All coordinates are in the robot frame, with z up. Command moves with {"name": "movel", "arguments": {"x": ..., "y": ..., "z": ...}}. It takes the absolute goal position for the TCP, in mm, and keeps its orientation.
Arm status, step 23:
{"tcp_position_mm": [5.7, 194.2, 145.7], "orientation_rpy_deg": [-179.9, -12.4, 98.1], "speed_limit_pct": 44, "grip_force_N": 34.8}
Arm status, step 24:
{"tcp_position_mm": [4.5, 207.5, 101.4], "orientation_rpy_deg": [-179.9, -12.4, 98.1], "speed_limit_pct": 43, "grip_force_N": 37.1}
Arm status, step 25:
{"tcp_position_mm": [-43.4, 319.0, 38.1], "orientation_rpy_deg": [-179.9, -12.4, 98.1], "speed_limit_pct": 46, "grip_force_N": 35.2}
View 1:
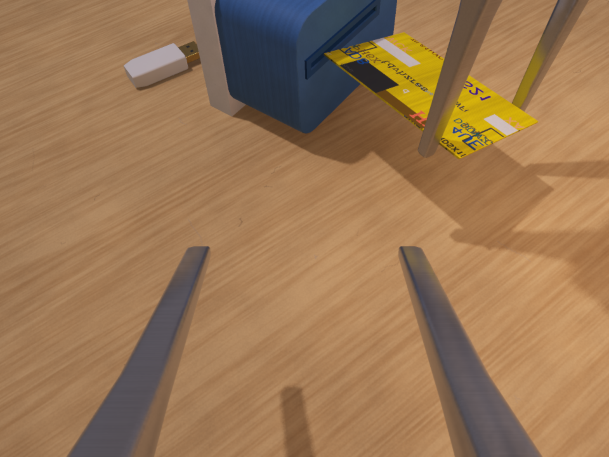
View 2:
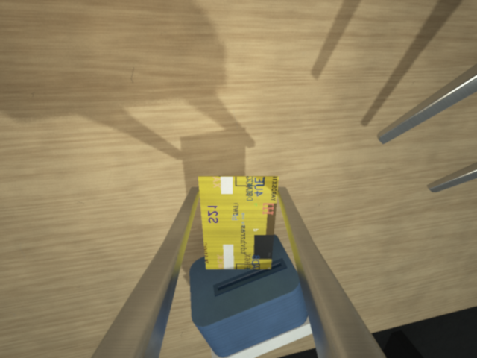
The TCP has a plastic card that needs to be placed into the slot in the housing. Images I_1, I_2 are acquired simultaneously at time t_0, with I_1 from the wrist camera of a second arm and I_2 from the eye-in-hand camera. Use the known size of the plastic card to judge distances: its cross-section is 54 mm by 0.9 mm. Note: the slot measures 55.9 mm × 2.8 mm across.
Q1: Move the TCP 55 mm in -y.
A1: {"name": "movel", "arguments": {"x": -43.4, "y": 264.0, "z": 38.1}}
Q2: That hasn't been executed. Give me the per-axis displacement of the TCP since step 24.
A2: [-47.9, 111.5, -63.3]
